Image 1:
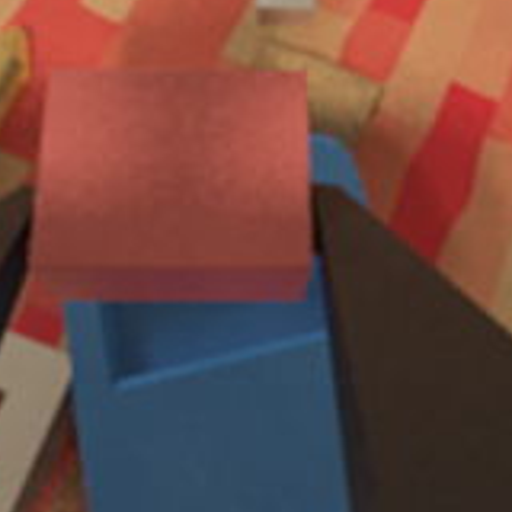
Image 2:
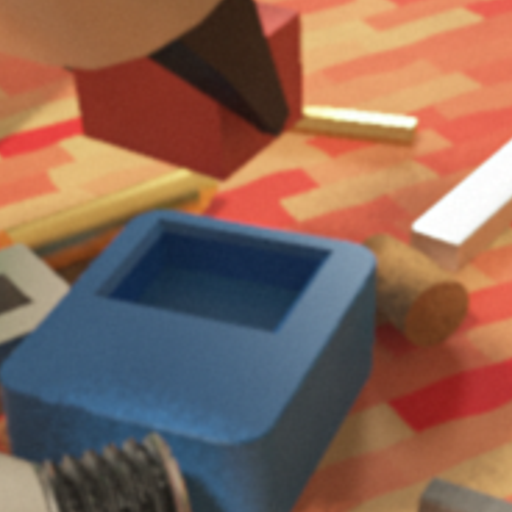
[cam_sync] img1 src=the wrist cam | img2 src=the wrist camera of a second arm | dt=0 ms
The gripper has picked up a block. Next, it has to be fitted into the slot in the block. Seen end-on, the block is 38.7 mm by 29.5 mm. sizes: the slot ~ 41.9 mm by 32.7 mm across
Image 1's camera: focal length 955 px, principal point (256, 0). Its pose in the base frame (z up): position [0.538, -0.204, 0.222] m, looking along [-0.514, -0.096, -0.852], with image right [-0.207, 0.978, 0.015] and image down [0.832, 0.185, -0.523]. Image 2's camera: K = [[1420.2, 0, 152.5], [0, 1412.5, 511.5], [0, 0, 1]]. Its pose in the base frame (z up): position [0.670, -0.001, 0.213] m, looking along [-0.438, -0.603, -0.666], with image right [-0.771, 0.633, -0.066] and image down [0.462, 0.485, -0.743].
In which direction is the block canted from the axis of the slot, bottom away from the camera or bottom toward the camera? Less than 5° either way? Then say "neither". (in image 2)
neither
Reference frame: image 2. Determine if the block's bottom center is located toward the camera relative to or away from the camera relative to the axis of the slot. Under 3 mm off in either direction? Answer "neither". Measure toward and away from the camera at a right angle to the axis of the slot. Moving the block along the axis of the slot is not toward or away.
neither
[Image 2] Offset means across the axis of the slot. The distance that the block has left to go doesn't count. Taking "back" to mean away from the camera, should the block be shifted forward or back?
forward
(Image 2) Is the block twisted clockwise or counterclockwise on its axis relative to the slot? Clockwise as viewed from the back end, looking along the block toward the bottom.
Clockwise
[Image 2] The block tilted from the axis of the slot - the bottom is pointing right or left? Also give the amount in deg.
2° right
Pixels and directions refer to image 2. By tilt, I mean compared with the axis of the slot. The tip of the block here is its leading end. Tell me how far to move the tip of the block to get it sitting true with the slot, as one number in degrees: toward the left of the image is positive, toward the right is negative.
2°
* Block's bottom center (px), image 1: (182, 210)
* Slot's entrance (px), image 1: (211, 267)
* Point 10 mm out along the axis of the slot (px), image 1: (210, 252)
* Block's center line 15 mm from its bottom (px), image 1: (178, 183)
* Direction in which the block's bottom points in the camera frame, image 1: [-0.02, 0.46, 0.89]
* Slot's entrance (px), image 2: (214, 272)
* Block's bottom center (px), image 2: (192, 127)
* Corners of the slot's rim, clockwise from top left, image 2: (163, 223), (323, 253), (272, 327), (104, 292)
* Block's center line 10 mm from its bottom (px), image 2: (188, 86)
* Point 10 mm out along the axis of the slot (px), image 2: (213, 235)
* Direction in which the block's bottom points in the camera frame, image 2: [0.10, 0.70, 0.70]
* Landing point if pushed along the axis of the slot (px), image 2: (200, 269)
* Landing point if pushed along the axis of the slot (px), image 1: (192, 271)
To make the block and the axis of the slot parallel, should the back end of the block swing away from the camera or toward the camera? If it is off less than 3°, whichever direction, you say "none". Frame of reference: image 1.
Away
